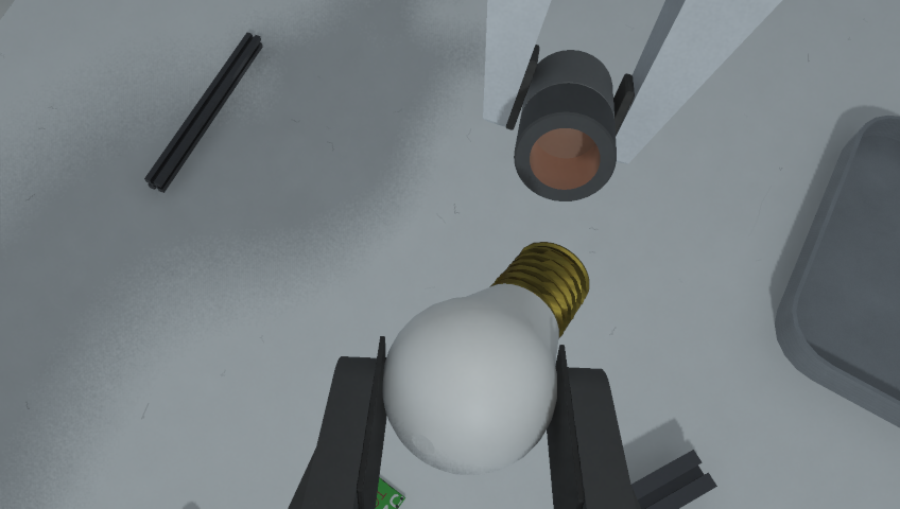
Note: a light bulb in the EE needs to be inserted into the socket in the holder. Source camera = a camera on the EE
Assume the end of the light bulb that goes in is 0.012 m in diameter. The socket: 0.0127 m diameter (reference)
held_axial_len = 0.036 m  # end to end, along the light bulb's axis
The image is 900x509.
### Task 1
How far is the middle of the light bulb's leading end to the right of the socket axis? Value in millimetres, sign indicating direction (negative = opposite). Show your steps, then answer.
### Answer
Leading end at [553, 274], socket at [564, 159]
Gap along the axis ≈ 31.9 mm
Pushed straight in, it lands at [561, 166]
Its miss has a component of 3.1 px left
Scale that way ≈ 5.53 px/mm
Offset = 3.1 / 5.53 = 0.6 mm
Final answer: -0.6

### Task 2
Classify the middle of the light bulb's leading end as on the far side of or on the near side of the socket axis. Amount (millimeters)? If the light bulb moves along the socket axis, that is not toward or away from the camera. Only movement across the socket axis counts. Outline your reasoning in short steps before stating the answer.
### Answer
Leading end at [553, 274], socket at [564, 159]
Gap along the axis ≈ 31.9 mm
Pushed straight in, it lands at [561, 166]
Its miss has a component of 6.9 px to the far side
Scale that way ≈ 4.8 px/mm
Offset = 6.9 / 4.8 = 1.4 mm
Final answer: far side, 1.4 mm

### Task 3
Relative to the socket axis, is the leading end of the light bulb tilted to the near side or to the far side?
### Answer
far side

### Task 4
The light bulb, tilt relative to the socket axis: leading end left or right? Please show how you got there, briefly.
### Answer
Leading end at [553, 274]
30 mm back along its center line: [449, 409]
If it were straight, that would be at [541, 439]
The difference has a component of 94.5 px left
At about 8.71 px/mm, that's 94.5 / 8.71 = 10.8 mm
Its back end leans asin(10.8 / 30) = 21° that way, so its leading end points right
Final answer: right

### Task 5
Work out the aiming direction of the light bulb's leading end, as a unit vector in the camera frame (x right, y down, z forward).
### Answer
[0.51, -0.51, 0.70]

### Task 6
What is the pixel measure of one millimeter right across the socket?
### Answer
5.6

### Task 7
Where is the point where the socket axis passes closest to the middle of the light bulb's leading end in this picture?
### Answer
[557, 267]
